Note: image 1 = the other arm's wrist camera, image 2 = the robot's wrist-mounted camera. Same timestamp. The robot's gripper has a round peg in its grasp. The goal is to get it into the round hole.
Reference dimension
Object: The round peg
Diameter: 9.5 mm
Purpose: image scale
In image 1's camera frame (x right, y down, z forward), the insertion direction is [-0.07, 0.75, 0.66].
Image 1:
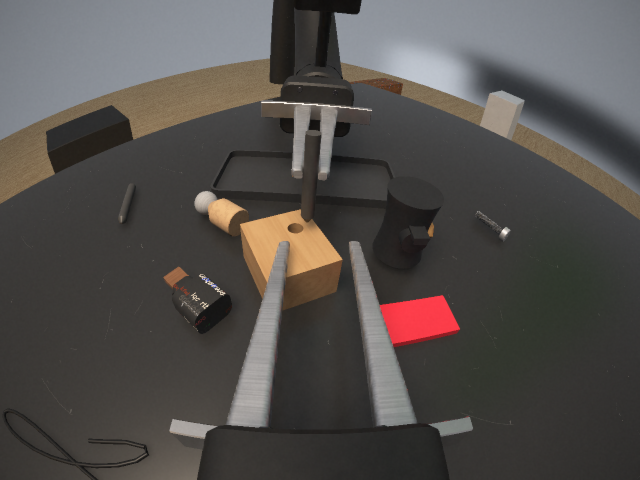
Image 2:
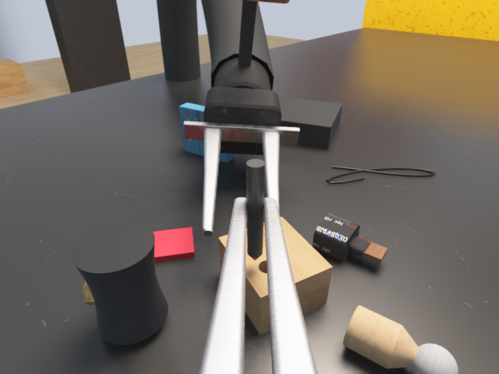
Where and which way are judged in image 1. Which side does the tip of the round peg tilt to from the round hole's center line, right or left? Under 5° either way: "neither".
neither

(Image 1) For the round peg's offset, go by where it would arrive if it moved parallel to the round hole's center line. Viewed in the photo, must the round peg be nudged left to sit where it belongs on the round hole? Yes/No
Yes

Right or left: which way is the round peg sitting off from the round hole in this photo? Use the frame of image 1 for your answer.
right

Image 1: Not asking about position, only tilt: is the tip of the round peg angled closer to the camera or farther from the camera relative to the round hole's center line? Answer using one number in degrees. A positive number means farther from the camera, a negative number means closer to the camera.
0.0
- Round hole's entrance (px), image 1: [295, 228]
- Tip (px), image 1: [307, 221]
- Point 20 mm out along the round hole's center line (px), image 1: [296, 205]
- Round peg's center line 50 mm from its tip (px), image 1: [311, 157]
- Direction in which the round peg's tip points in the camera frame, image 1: [-0.07, 0.75, 0.66]
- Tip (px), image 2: [254, 258]
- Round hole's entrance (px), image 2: [267, 266]
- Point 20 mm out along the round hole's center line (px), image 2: [268, 242]
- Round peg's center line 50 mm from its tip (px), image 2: [255, 190]
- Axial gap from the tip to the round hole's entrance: 0.67 cm
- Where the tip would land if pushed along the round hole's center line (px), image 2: [254, 266]
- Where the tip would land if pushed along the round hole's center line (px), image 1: [306, 228]
